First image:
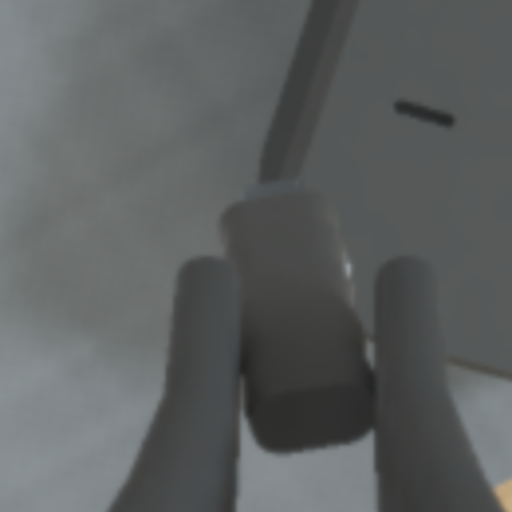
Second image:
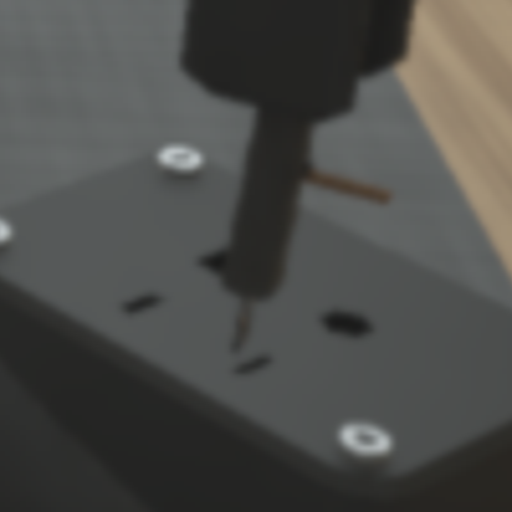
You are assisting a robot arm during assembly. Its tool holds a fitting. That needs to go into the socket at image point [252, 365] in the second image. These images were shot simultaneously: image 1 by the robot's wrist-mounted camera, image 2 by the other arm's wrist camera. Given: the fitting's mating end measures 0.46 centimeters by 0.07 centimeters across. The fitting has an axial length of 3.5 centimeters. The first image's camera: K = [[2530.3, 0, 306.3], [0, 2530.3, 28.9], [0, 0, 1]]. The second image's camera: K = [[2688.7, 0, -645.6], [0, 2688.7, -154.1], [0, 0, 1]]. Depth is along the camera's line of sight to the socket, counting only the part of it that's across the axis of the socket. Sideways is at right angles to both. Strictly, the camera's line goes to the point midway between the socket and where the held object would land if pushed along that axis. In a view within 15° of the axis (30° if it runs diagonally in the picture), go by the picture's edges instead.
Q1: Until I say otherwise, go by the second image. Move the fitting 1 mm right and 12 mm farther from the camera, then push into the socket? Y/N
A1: No. Swing the fitting's back end 3° left and 5° closer to the camera, pivoting on its leading end. Turn it 25° clockwise, as seen from its back end. Then make that move, and slide it straight in.
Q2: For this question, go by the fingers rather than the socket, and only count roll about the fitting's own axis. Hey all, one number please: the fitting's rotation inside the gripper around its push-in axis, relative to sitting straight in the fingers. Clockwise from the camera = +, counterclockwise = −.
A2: -8°
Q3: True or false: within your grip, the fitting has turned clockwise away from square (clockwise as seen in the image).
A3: False
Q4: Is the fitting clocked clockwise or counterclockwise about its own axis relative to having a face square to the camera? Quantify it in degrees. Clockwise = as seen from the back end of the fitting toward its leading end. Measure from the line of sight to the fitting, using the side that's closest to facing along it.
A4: Hard to tell from this view: somewhere between 19° clockwise and 26° counterclockwise. I'd look again from closer, or from another side.
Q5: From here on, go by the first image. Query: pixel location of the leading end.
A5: [270, 186]
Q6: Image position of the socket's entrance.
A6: [423, 114]
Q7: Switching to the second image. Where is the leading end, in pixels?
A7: [239, 345]
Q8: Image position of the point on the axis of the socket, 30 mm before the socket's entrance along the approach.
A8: [292, 82]
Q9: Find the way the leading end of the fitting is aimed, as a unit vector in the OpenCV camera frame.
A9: [-0.08, 0.95, 0.30]
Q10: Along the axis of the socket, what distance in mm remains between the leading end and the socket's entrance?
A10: 9 mm
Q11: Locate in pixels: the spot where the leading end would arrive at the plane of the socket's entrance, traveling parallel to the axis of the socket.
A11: [227, 427]
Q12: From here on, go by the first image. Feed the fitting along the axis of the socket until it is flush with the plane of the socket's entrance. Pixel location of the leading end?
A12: [272, 142]
